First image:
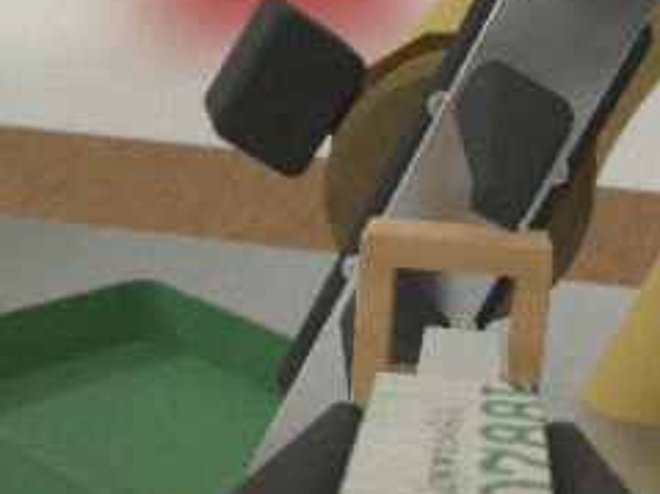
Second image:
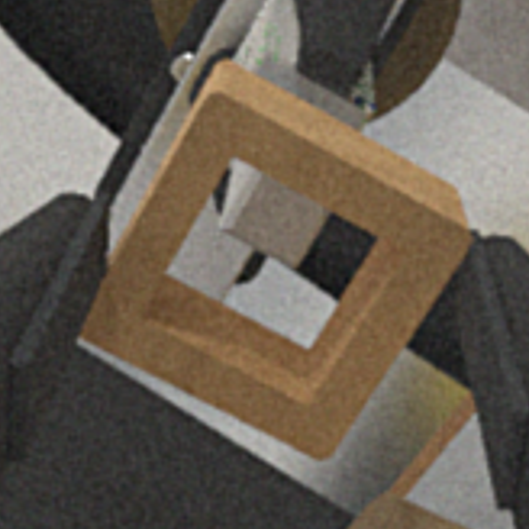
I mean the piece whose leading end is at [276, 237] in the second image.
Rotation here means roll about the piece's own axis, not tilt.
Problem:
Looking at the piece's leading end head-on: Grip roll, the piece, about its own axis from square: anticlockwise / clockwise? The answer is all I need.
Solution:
Anticlockwise
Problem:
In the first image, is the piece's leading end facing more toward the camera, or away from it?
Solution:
Toward
